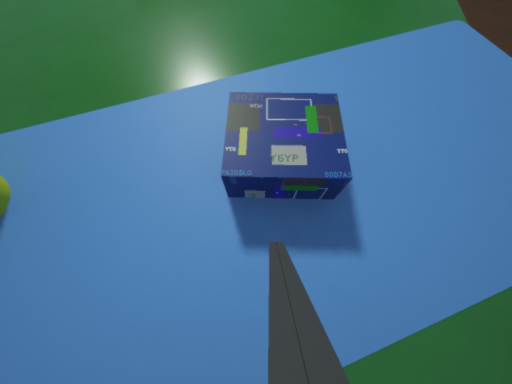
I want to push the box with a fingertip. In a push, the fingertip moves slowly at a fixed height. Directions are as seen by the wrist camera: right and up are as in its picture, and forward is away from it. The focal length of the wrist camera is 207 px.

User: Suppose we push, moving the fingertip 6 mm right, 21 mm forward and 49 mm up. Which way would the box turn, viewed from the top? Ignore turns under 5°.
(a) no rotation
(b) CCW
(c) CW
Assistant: a
